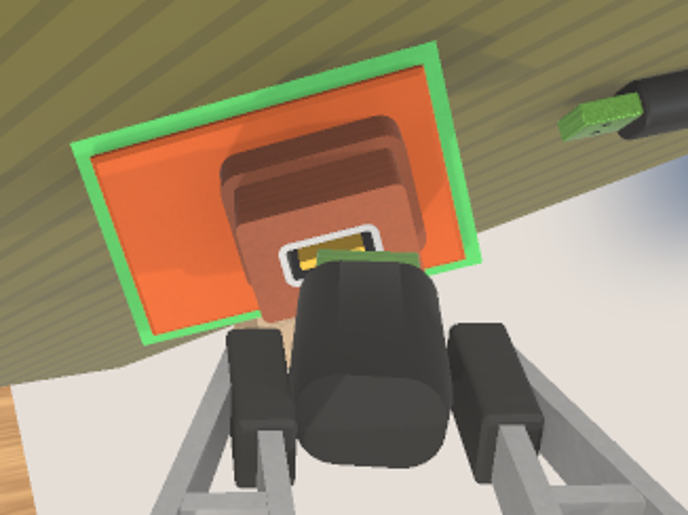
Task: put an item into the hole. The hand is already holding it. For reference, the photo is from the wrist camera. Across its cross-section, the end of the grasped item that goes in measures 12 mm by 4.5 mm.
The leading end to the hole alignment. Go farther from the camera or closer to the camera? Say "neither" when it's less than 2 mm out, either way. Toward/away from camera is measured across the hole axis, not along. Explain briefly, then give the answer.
Leading end at (366, 267), hole at (331, 255)
Gap along the axis ≈ 29.6 mm
Pushed straight in, it lands at (342, 168)
Its miss has a component of 83.2 px closer to the camera
Scale that way ≈ 6.21 px/mm
Offset = 83.2 / 6.21 = 13.4 mm
Answer: farther
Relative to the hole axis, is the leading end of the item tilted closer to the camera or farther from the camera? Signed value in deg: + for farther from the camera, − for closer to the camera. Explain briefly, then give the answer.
Leading end at (366, 267)
30 mm back along its center line: (368, 365)
If it were straight, that would be at (400, 408)
The difference has a component of 45.0 px closer to the camera
At about 8.26 px/mm, that's 45.0 / 8.26 = 5.4 mm
Its tail end leans asin(5.4 / 30) = 10° that way, so its leading end points farther from the camera
Answer: 10
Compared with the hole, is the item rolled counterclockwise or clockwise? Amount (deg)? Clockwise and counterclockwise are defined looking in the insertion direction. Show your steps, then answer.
Across its leading end, its midline runs from (316, 265) to (417, 269)
Matched to the hole, that would run from (318, 278) to (416, 256)
So it's rolled about 16° clockwise
Answer: clockwise, 16 deg
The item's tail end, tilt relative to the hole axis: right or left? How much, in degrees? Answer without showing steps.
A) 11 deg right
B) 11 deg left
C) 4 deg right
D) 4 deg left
D
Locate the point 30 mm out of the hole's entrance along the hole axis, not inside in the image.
(353, 366)
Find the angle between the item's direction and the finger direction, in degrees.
15 deg
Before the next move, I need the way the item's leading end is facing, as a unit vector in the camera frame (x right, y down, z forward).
[0.18, -0.34, 0.92]
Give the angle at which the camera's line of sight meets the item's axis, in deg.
19 deg
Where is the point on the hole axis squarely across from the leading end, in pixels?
(352, 365)
